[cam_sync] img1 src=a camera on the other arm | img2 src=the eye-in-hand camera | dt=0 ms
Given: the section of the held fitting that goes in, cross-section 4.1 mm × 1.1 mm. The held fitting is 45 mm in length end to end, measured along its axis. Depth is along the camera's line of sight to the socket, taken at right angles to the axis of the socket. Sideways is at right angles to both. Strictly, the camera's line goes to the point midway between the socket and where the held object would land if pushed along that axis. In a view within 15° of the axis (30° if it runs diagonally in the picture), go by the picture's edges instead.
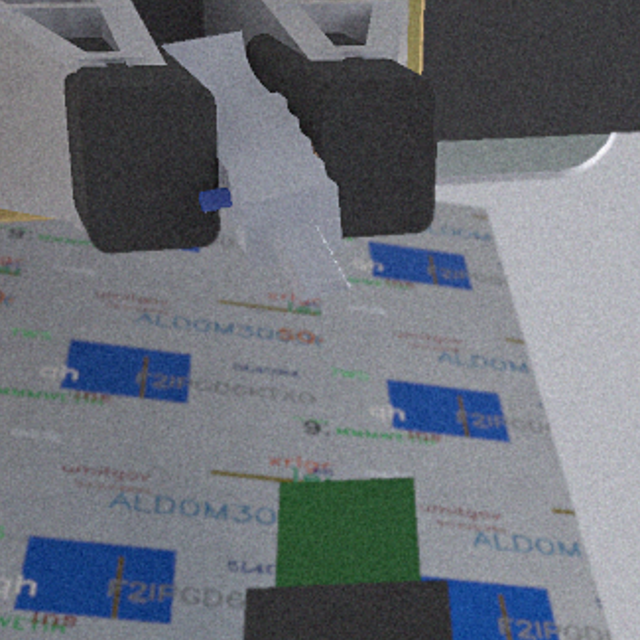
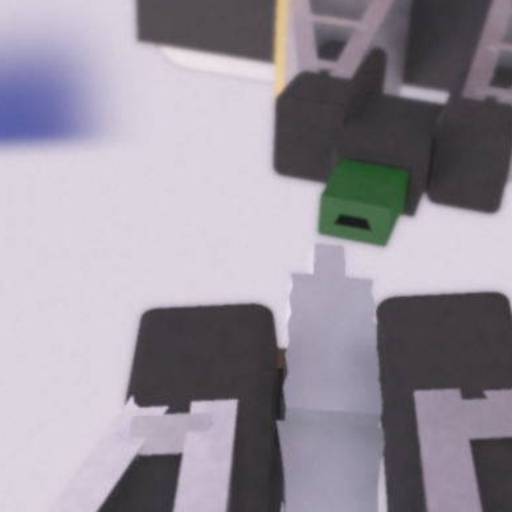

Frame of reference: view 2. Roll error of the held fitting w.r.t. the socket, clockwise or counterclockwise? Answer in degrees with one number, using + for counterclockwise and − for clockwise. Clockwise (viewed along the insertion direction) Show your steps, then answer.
Across its tip, its midline runs from [309, 246] to [348, 249]
Matched to the socket, that would run from [309, 246] to [348, 248]
So it's rolled about 2° clockwise
Final answer: -2

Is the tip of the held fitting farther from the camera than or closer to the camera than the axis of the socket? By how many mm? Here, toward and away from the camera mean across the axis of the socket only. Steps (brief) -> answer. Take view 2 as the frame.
View 2: tip at [328, 247], socket at [353, 221]
View 1: tip at [325, 289], socket at [348, 512]
Let g be the gap along the axis, d the offset away from view 2's camera, and s the offset to the right in view 2
s ≈ -1.0 mm
In view 2 it looks 3.5 mm out along the axis: 0.51 g + 0.86 d + 0.01 s = 3.5
In view 1 it looks 16.1 mm out along the axis: 0.64 g - 0.71 d - 0.29 s = 16.1
Solving: g = 17.6 mm, d = -6.4 mm
Final answer: Closer, 6.4 mm

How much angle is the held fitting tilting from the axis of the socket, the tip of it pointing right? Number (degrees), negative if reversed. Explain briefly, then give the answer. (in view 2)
Tip at [328, 247]
30 mm back along its center line: [330, 456]
If it were straight, that would be at [222, 442]
The difference has a component of 101.0 px right
At about 13.65 px/mm, that's 101.0 / 13.65 = 7.4 mm
Its tail end leans asin(7.4 / 30) = 14° that way, so its tip points left
Final answer: -14
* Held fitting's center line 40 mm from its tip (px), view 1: [213, 74]
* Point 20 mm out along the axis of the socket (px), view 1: [346, 344]
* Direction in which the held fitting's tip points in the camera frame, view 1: [0.29, 0.64, -0.71]
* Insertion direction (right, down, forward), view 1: [0.03, 0.67, -0.74]
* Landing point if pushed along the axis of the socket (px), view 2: [367, 176]
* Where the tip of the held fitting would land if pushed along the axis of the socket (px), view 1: [324, 435]

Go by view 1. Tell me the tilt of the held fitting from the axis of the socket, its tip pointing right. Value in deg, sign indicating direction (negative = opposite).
15

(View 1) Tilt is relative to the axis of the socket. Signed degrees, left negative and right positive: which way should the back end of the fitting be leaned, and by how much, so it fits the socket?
+15°
